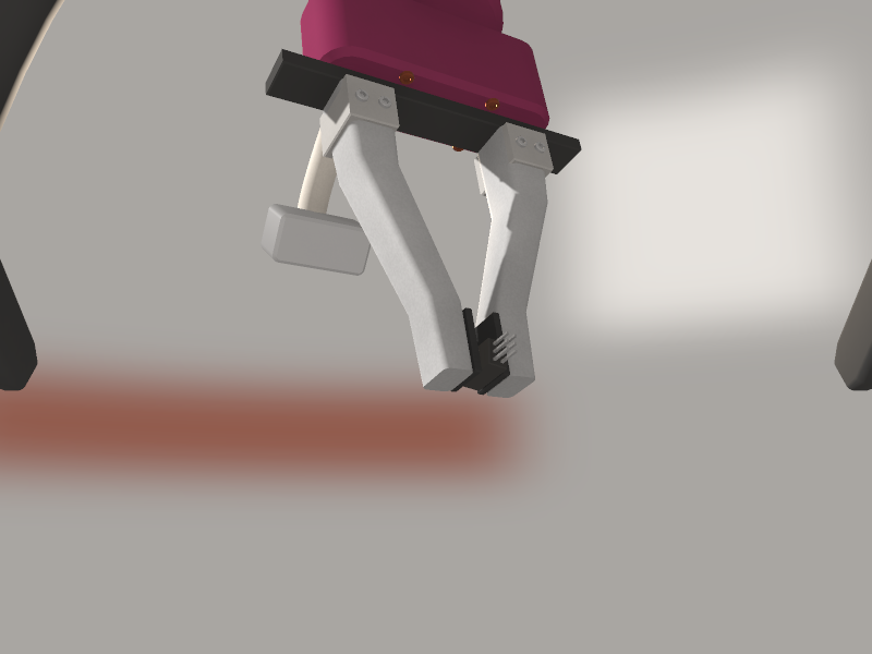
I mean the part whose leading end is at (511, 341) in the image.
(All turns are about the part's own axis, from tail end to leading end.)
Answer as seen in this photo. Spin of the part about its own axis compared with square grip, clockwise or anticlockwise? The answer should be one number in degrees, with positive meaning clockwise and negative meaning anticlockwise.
10
